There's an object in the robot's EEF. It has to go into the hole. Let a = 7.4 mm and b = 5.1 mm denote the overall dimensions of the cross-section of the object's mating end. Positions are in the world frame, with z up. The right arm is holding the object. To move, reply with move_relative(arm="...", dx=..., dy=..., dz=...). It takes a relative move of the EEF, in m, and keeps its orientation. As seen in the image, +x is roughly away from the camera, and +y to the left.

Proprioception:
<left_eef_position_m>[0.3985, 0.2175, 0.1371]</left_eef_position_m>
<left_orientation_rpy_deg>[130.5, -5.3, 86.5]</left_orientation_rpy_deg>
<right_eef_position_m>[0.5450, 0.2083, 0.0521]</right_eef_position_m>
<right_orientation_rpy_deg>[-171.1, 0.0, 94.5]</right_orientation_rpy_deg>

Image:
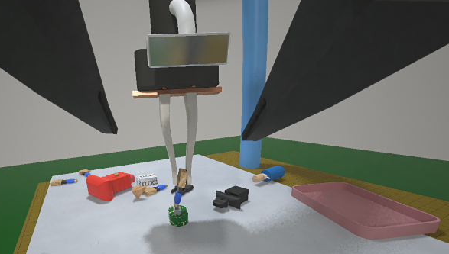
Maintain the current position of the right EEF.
move_relative(arm="right", dx=0.0000, dy=0.0000, dz=0.0000)
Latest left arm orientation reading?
[130.5, -5.3, 86.5]
